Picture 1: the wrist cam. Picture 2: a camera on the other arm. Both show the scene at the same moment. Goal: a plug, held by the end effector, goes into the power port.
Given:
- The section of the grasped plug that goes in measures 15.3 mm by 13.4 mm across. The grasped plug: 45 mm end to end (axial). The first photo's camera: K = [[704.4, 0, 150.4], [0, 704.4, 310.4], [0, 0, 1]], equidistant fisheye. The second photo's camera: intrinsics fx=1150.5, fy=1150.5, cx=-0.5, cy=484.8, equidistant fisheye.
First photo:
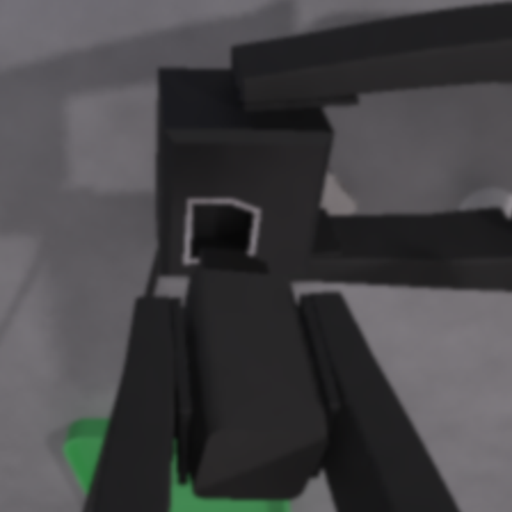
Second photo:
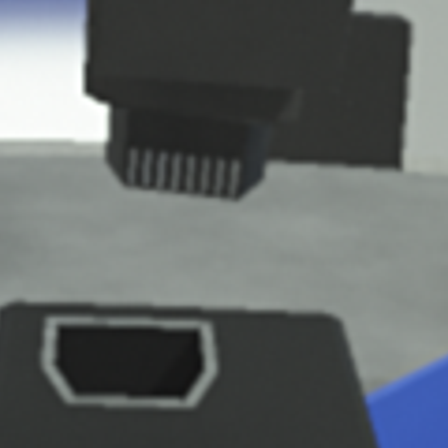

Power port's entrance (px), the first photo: (221, 232)
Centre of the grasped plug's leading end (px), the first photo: (228, 280)
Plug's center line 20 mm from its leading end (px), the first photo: (240, 352)
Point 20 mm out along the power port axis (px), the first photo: (232, 291)
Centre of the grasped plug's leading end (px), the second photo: (184, 166)
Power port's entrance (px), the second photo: (129, 360)
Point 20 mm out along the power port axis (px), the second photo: (137, 186)
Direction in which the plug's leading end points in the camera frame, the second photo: [-0.01, 0.77, 0.64]
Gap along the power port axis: 21.6 mm
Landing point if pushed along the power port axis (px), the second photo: (172, 354)
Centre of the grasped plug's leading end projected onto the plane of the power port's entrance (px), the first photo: (216, 215)
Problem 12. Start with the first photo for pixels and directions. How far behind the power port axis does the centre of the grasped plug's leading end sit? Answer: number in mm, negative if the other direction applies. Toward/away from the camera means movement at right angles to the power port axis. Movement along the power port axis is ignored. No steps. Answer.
-4.7
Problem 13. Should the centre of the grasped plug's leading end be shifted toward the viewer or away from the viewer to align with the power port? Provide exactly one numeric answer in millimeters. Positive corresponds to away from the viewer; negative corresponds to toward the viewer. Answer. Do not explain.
4.7
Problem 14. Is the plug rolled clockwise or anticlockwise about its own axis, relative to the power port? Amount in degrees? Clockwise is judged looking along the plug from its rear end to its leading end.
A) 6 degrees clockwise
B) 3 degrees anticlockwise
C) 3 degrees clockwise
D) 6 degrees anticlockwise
A
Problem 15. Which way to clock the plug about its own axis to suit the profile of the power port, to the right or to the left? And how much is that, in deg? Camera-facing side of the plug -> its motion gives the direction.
6 degrees left
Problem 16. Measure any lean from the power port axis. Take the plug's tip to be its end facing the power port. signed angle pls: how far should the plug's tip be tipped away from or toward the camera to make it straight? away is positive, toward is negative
-2°
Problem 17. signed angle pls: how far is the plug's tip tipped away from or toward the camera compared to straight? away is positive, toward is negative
+2°
